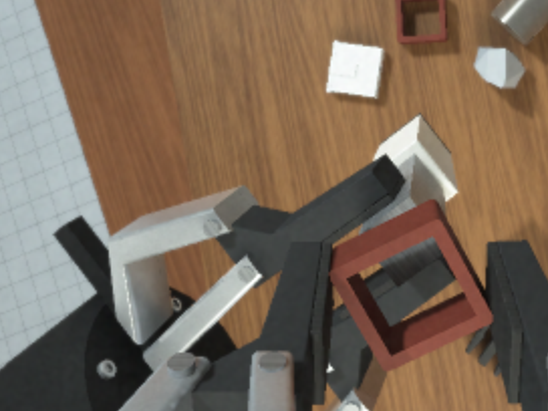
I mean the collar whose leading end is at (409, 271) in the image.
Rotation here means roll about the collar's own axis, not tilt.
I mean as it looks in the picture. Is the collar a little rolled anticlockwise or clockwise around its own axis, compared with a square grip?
Anticlockwise
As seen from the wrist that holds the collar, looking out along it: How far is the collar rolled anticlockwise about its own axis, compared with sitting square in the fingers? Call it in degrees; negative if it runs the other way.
27
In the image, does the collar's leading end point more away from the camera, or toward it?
Away
